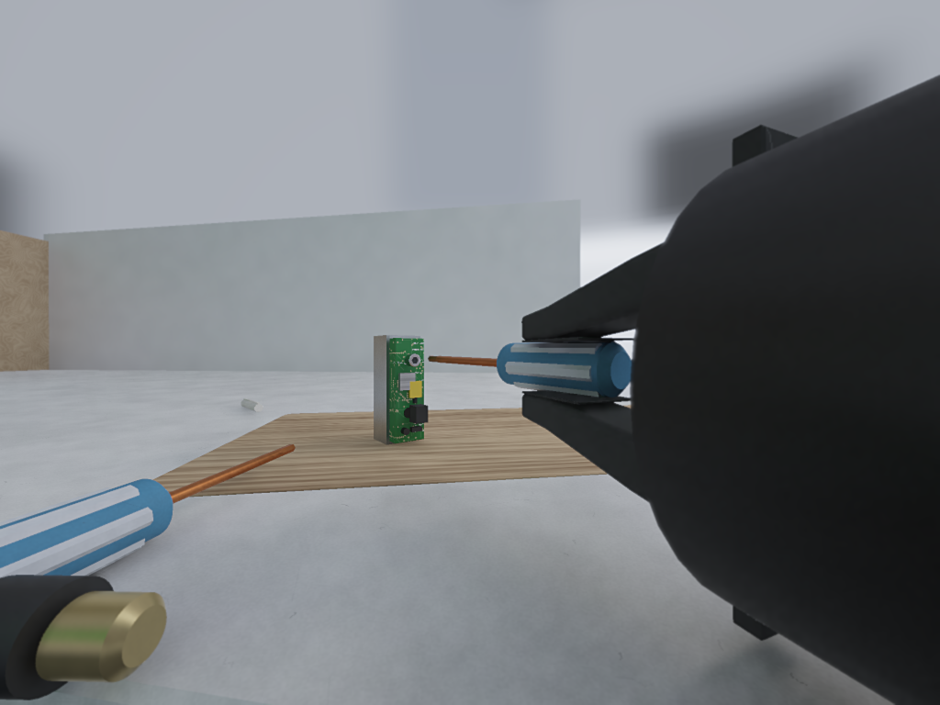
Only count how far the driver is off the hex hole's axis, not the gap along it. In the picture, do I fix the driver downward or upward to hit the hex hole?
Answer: Fix it downward in the picture.
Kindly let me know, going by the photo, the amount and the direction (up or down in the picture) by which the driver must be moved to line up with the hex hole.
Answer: Down, 1 mm
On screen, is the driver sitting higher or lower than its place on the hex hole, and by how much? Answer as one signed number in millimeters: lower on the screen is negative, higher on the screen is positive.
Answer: +1 mm
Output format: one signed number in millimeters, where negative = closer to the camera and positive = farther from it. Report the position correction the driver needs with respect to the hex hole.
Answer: -6
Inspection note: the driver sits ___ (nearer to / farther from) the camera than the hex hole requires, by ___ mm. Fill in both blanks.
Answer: Farther from, 6 mm
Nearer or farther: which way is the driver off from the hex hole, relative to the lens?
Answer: Farther
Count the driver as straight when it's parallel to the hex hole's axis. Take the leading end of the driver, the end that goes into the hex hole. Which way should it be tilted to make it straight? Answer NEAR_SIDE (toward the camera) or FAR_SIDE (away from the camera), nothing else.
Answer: NEAR_SIDE
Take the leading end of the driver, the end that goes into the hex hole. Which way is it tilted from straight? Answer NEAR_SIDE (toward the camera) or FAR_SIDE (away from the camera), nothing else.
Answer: FAR_SIDE
